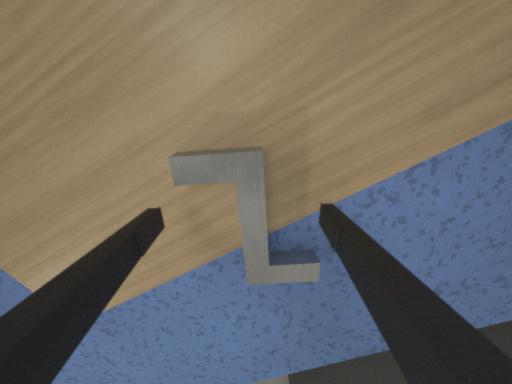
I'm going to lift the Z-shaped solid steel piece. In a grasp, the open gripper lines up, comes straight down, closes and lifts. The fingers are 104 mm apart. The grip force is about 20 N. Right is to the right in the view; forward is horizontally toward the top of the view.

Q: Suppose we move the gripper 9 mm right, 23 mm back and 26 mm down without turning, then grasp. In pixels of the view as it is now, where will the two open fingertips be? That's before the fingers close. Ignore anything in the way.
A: (192, 225) and (318, 222)

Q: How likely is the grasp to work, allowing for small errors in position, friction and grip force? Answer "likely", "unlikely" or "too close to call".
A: likely

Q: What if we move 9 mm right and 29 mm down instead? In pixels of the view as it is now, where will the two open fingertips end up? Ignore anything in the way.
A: (189, 198) and (319, 195)

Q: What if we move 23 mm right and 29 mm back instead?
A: (202, 252) and (347, 248)
